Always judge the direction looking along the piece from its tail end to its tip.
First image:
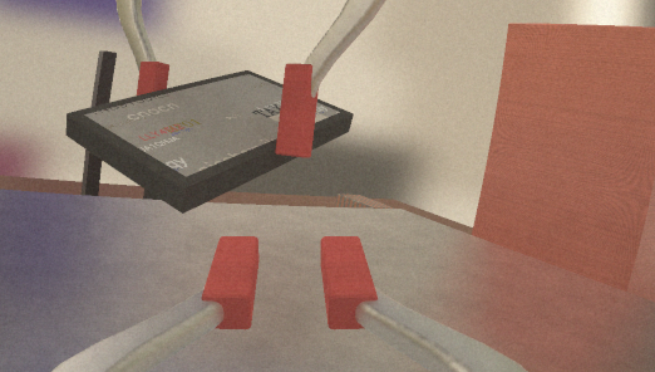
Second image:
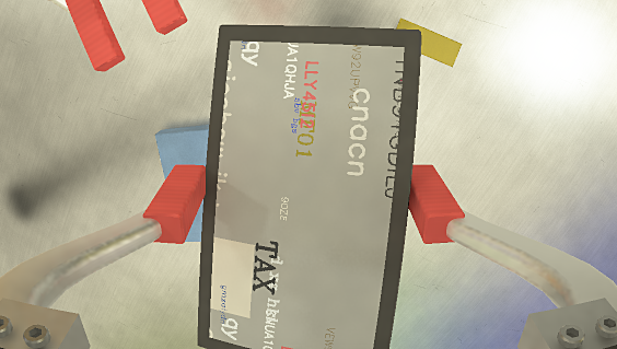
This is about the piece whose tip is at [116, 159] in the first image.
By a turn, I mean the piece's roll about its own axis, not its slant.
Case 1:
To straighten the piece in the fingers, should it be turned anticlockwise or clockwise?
clockwise
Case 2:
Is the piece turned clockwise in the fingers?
no
